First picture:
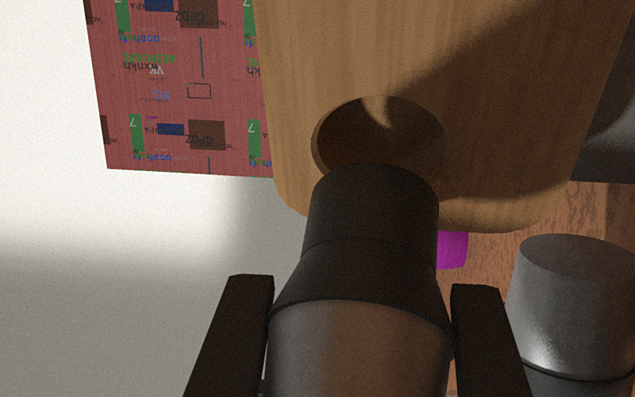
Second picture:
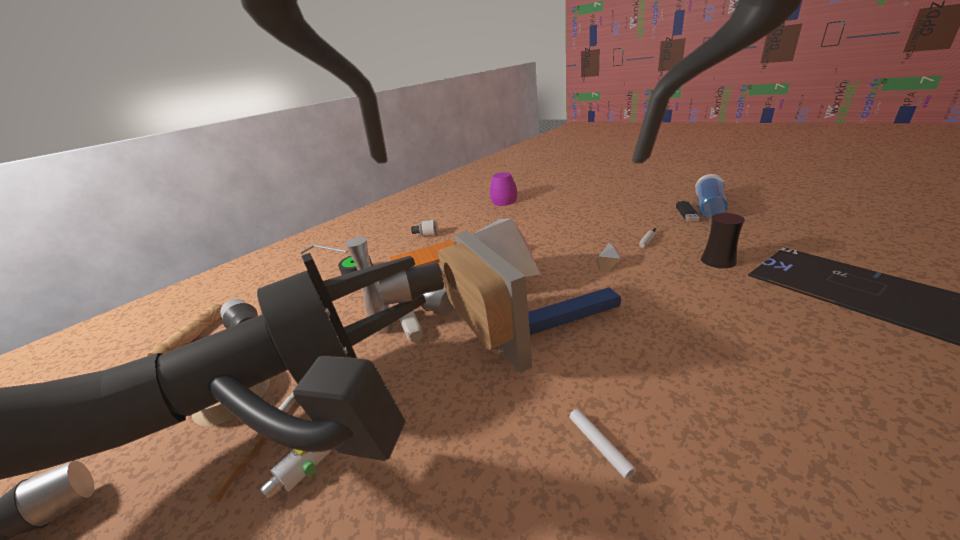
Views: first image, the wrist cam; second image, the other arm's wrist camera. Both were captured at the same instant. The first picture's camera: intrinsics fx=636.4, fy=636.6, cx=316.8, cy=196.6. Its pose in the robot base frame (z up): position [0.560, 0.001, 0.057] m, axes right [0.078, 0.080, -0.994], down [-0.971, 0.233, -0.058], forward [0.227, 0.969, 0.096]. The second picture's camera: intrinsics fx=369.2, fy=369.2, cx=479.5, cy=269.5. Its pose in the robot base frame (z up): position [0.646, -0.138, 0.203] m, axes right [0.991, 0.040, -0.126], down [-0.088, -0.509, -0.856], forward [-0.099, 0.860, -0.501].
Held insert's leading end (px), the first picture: [375, 199]
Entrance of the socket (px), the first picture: [380, 150]
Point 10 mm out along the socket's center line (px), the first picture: [378, 193]
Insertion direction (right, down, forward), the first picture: [0.11, -0.74, 0.66]
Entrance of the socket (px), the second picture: [450, 277]
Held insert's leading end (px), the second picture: [440, 275]
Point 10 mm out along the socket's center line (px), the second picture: [438, 281]
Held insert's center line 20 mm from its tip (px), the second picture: [415, 281]
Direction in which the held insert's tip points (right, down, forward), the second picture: [0.94, -0.23, 0.24]
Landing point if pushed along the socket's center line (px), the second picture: [447, 273]
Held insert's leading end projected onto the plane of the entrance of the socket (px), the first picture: [376, 176]
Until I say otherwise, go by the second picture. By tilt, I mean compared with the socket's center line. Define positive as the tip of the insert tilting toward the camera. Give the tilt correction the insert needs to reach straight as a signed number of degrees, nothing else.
-5
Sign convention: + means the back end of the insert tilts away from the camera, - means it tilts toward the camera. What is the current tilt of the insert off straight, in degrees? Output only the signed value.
+5
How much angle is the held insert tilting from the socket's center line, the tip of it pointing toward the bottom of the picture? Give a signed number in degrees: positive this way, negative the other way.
6
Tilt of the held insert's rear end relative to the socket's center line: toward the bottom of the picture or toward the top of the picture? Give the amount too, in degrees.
Up, 6°
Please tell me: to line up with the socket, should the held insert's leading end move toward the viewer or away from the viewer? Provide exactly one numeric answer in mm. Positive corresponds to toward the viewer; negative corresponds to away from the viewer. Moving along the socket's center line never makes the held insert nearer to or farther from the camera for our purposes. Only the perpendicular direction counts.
5
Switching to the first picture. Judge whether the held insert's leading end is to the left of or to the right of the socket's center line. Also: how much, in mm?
0 mm
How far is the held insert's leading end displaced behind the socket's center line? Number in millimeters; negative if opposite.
6
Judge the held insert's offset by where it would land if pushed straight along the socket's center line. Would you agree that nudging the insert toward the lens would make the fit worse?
No
